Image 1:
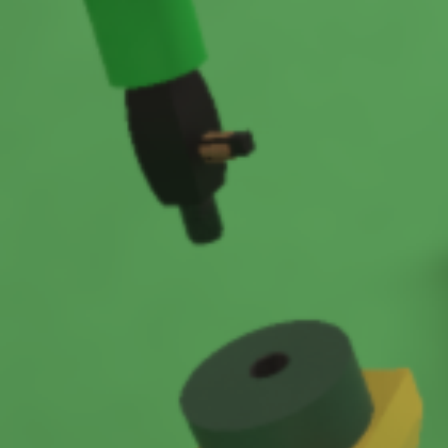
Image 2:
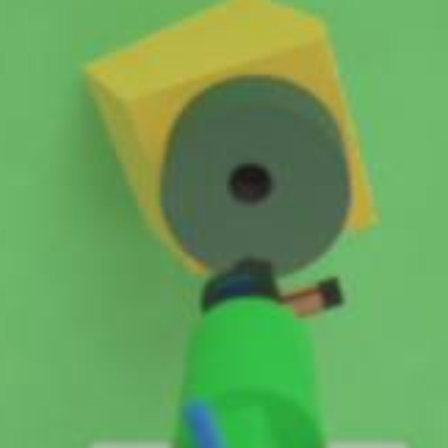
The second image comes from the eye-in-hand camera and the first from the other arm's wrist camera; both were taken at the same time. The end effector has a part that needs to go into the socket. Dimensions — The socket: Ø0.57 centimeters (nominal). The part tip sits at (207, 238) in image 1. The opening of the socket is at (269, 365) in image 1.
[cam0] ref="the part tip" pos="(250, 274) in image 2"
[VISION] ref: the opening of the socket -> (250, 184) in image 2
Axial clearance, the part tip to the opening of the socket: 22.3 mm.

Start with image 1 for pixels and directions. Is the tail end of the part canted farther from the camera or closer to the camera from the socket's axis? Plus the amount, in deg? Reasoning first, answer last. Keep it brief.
If it were straight, the part would be seen about 66° from end-on
It's seen about 71° from end-on
Its tail end leans 71 - 66 = 5° farther from the camera, so its leading end points closer to the camera
So: Farther, 5°

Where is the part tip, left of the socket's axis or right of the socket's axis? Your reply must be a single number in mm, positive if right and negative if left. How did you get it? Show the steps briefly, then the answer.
Leading end at (207, 238), socket at (269, 365)
Gap along the axis ≈ 22.3 mm
Pushed straight in, it lands at (263, 370)
Its miss has a component of 7.1 px left
Scale that way ≈ 6.91 px/mm
Offset = 7.1 / 6.91 = 1.0 mm
So: -1.0

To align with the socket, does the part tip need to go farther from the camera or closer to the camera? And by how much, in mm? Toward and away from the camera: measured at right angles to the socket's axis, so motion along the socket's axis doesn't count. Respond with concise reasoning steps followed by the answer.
Image 1: leading end at (207, 238), socket at (269, 365)
Image 2: leading end at (250, 274), socket at (250, 184)
Let g be the gap along the axis, d the offset away from image 1's camera, and s the offset to the right in image 1
s ≈ -1.0 mm
In image 1 it looks 19.0 mm out along the axis: 0.87 g + 0.49 d = 19.0
In image 2 it looks 0.1 mm across the axis (right is positive): -0.82 d + 0.58 s = 0.1
Solving: g = 22.3 mm, d = -0.8 mm
So: Farther, 0.8 mm

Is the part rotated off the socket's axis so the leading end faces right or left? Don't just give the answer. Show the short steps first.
Leading end at (207, 238)
30 mm back along its center line: (142, 16)
If it were straight, that would be at (118, 31)
The difference has a component of 28.6 px right
At about 8.03 px/mm, that's 28.6 / 8.03 = 3.6 mm
Its tail end leans asin(3.6 / 30) = 7° that way, so its leading end points left
So: Left

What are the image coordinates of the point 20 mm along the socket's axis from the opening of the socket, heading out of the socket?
(219, 247)

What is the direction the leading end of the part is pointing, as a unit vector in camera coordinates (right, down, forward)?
[0.23, 0.82, 0.52]

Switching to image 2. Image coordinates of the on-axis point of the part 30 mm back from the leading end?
(249, 388)

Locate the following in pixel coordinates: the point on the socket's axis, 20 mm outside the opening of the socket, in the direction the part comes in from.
(249, 255)

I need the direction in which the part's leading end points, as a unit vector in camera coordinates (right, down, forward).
[0.01, -0.49, 0.87]

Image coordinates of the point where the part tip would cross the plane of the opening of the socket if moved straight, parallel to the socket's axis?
(250, 193)
